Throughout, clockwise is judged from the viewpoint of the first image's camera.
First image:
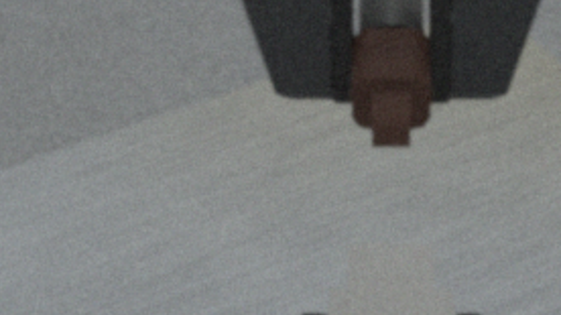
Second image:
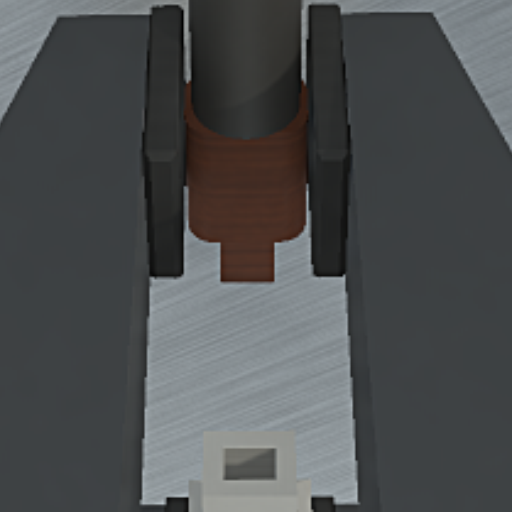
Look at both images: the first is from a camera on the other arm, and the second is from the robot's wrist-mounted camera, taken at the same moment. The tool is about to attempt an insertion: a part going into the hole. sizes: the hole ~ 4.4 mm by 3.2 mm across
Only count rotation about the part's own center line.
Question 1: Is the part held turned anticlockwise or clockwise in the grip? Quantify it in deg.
0°
